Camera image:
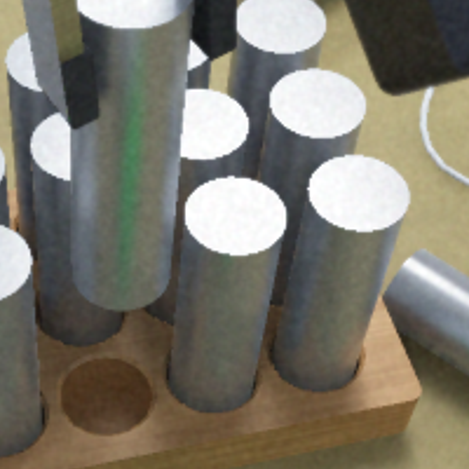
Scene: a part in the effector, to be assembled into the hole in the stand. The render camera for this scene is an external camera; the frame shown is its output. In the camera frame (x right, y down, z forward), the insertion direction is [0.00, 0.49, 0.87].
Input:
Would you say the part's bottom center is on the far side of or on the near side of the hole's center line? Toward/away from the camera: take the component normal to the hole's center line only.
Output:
far side
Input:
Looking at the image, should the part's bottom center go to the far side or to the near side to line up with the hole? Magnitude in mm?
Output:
near side, 2.2 mm
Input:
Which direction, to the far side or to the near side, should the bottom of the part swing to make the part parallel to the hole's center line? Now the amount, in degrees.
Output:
far side, 1°
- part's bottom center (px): (121,272)
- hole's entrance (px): (106,393)
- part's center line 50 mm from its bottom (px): (125,148)
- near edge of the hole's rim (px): (105,432)
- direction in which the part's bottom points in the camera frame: [0.00, 0.51, 0.86]
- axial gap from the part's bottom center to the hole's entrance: 62.2 mm
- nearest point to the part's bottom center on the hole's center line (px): (108,277)
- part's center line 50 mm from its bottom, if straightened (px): (125,151)
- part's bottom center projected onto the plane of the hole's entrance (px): (117,388)
